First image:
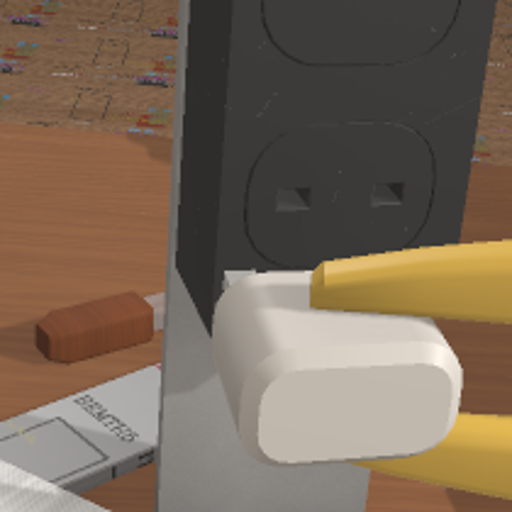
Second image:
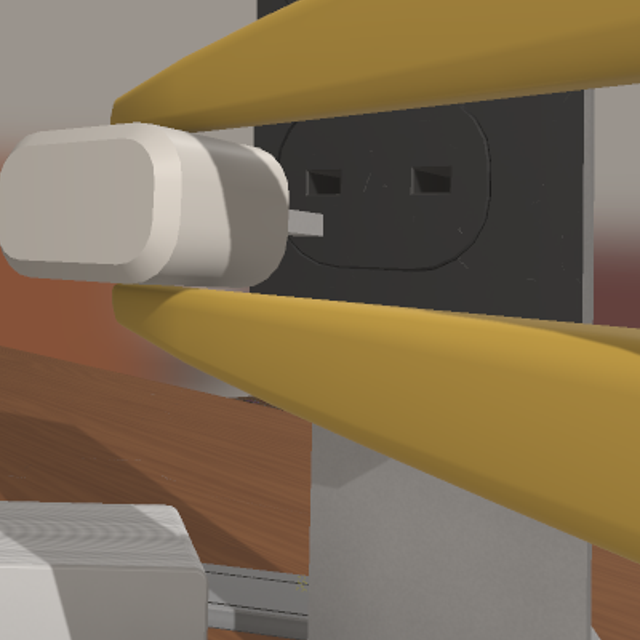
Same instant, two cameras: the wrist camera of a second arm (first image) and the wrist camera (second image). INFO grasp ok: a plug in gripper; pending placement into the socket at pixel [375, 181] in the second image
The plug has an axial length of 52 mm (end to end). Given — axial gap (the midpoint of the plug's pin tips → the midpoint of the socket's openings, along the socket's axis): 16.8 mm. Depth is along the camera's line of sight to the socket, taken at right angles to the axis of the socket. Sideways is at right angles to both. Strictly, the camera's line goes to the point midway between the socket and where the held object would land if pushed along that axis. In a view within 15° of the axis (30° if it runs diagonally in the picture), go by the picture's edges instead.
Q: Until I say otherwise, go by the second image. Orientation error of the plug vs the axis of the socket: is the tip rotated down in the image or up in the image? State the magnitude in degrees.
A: Down, 0.9 deg
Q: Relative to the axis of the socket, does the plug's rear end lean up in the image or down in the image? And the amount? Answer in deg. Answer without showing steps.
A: Up, 0.9 deg
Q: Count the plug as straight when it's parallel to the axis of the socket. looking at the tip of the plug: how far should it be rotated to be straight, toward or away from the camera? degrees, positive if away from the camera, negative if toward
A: +5.2°
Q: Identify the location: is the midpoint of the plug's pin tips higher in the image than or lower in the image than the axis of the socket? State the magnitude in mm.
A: Lower, 11.4 mm
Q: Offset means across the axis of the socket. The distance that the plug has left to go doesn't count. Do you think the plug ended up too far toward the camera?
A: No
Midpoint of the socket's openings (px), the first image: (341, 196)
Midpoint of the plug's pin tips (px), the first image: (291, 276)
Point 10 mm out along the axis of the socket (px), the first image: (357, 216)
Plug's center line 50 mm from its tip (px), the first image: (353, 406)
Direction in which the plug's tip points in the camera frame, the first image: [-0.27, -0.42, 0.87]
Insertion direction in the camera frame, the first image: [-0.35, -0.44, 0.83]
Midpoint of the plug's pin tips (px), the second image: (259, 225)
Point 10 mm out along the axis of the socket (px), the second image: (354, 177)
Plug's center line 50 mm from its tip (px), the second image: (78, 203)
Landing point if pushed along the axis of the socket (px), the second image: (299, 228)
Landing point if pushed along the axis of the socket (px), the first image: (267, 239)
